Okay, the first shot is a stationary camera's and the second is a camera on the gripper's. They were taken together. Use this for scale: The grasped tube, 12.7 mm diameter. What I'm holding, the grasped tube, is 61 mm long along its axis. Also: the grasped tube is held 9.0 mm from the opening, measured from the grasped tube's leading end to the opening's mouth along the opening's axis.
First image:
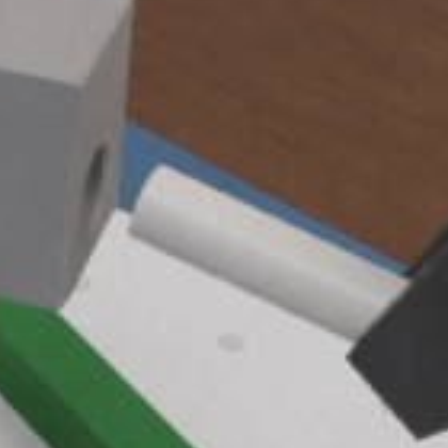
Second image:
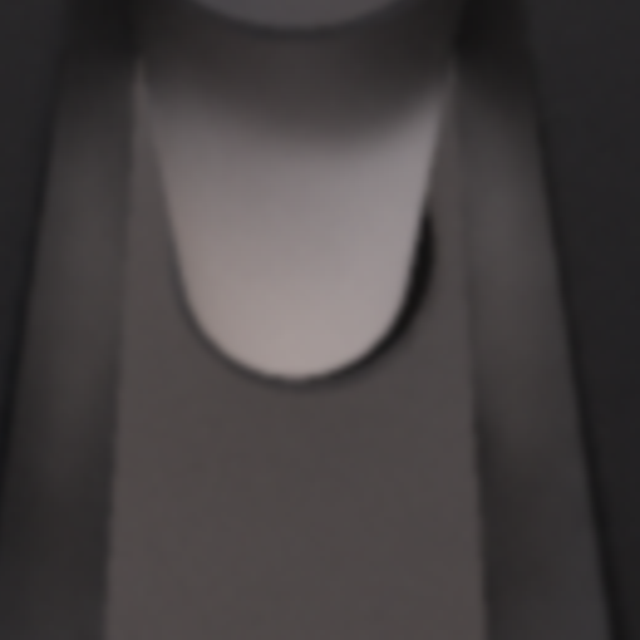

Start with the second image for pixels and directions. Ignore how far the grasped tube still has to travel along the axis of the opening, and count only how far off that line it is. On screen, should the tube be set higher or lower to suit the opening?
higher
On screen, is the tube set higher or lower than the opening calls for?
lower
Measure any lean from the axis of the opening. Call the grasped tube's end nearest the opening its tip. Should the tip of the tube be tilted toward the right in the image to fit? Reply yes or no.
yes
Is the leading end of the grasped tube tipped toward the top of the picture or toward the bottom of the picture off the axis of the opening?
Down
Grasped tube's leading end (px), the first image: (146, 200)
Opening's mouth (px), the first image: (93, 193)
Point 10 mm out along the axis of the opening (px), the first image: (152, 206)
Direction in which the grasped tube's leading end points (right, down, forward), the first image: [-0.88, -0.38, 0.29]
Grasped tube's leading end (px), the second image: (295, 262)
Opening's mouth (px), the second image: (305, 247)
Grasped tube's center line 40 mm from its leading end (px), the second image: (295, 48)
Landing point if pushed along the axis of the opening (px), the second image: (316, 268)
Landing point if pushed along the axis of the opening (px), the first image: (93, 189)
